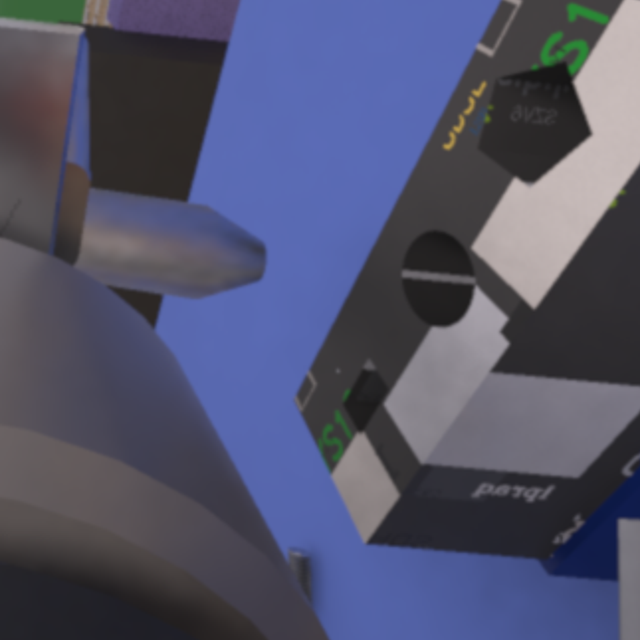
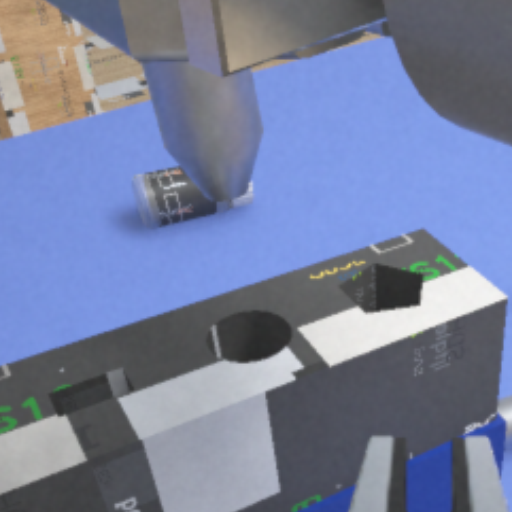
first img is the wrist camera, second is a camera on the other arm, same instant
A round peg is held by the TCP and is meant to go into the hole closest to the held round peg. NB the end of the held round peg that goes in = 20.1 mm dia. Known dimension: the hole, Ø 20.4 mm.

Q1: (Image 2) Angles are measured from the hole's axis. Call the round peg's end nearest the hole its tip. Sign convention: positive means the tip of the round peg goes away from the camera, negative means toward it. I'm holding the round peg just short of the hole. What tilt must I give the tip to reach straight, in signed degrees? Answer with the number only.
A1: 6.9
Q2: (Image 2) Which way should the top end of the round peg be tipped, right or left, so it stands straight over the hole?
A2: It should be tipped right.
